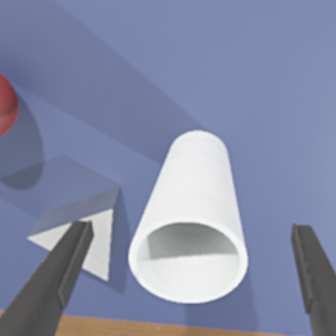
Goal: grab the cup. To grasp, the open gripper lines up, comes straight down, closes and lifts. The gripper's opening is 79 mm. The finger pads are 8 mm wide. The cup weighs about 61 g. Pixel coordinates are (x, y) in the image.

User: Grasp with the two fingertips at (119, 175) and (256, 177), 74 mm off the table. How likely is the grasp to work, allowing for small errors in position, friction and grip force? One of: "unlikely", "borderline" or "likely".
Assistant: unlikely
